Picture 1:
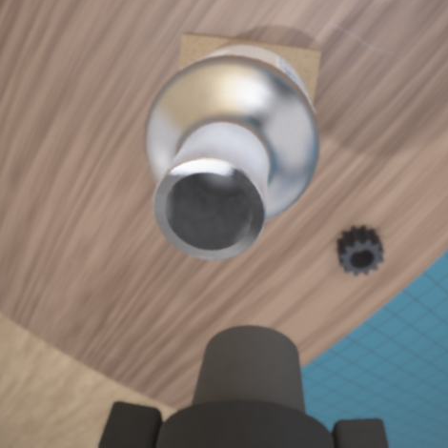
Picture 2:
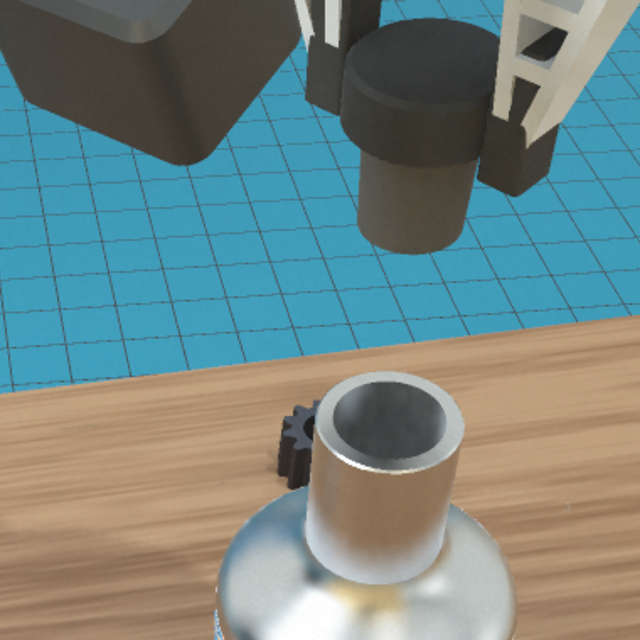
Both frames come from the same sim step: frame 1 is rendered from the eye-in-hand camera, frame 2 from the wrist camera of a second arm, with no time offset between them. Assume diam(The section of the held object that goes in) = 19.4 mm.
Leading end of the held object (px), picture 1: (251, 358)
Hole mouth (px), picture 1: (207, 213)
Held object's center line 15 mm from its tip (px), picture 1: (247, 421)
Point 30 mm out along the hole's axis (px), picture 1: (181, 296)
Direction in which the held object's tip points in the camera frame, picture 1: [0.02, -0.35, 0.94]
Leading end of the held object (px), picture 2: (410, 222)
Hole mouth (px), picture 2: (389, 419)
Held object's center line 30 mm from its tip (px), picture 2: (432, 62)
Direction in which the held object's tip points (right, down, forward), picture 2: [0.06, 0.63, 0.77]
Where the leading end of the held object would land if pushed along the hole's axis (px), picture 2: (393, 343)
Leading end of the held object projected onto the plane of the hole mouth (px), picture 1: (257, 276)
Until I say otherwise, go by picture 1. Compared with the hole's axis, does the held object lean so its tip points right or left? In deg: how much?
0°
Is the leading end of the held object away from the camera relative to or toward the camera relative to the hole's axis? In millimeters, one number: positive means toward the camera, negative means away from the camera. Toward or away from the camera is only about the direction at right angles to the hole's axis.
-15.1
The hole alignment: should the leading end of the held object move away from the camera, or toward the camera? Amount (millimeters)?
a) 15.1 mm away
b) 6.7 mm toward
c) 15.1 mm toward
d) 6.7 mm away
c
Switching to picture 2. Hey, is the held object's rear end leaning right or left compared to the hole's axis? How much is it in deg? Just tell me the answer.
0°
